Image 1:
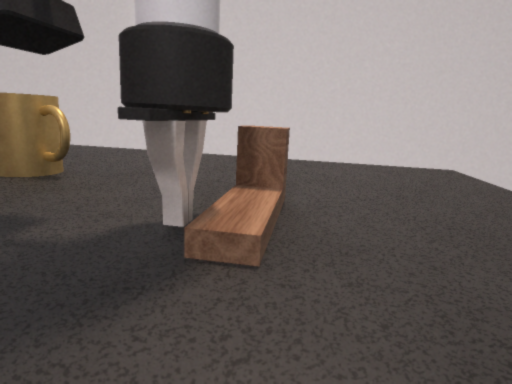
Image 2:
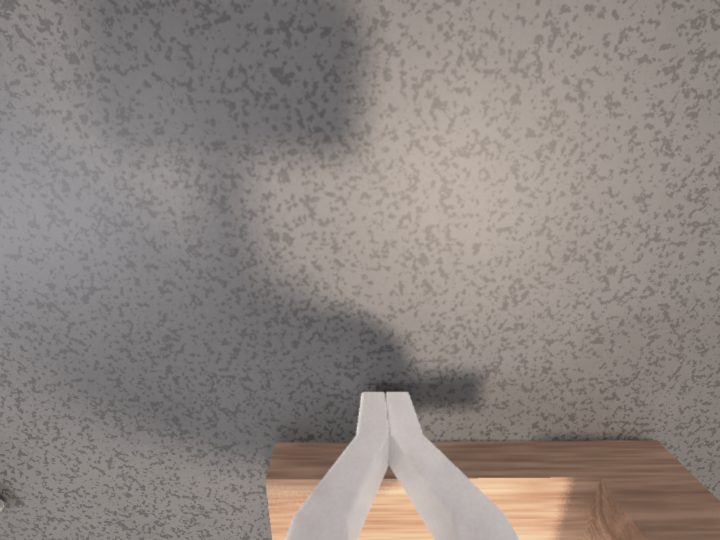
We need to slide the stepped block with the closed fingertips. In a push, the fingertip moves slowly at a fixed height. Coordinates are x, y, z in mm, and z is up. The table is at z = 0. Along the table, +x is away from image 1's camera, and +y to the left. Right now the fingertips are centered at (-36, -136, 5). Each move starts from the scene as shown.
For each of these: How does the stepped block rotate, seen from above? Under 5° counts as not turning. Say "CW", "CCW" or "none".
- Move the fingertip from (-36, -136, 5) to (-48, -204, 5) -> CCW
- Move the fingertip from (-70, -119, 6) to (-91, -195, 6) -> CCW
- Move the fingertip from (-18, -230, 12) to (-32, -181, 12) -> CW
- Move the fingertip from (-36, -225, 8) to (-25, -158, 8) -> CW
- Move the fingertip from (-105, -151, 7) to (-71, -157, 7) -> none
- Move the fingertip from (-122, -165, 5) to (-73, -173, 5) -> none
